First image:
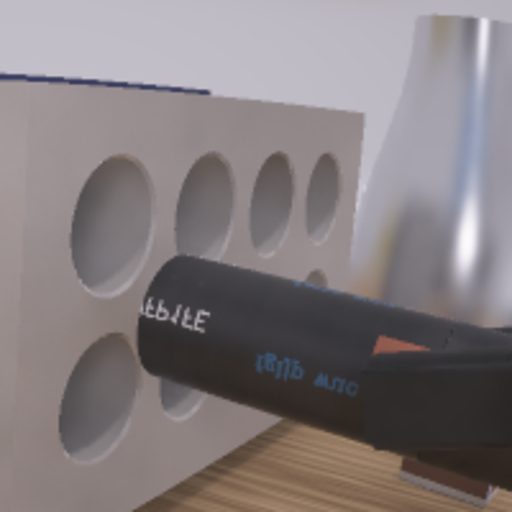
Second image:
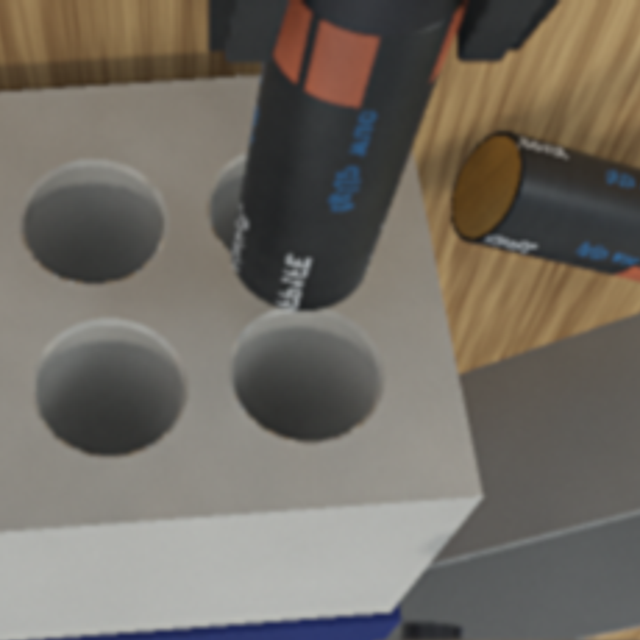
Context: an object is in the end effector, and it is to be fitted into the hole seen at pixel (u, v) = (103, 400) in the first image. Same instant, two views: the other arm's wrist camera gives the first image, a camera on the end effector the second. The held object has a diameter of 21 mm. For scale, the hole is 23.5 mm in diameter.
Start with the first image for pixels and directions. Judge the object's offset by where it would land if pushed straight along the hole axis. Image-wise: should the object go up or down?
Down
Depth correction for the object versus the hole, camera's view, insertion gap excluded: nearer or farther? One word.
farther
